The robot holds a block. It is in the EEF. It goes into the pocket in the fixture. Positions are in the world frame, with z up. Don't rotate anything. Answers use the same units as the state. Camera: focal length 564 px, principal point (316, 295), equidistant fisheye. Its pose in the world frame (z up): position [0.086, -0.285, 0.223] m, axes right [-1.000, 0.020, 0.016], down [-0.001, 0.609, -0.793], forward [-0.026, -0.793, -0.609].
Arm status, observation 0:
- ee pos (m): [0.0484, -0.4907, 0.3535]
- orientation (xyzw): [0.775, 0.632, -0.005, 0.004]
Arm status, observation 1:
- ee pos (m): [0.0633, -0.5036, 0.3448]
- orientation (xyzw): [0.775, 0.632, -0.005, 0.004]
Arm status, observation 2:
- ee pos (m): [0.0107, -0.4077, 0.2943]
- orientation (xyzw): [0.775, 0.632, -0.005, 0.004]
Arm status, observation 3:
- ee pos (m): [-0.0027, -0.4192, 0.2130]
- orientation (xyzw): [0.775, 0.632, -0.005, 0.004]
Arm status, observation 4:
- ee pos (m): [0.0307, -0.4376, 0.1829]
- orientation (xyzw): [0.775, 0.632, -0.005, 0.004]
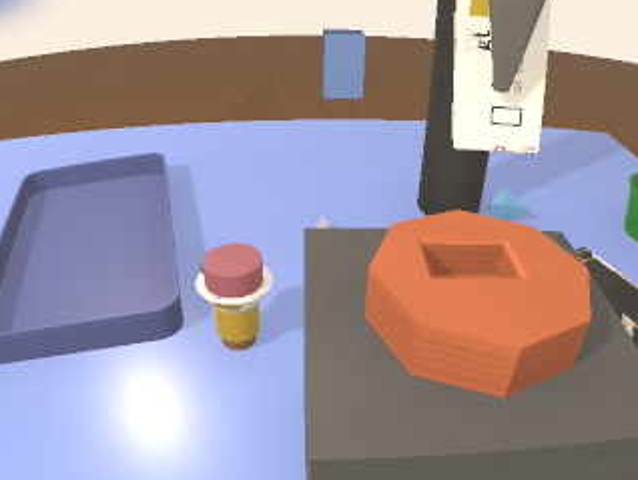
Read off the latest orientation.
[0.775, 0.632, -0.005, 0.004]

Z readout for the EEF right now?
0.1829 m

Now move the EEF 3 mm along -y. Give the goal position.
[0.0307, -0.4406, 0.1829]
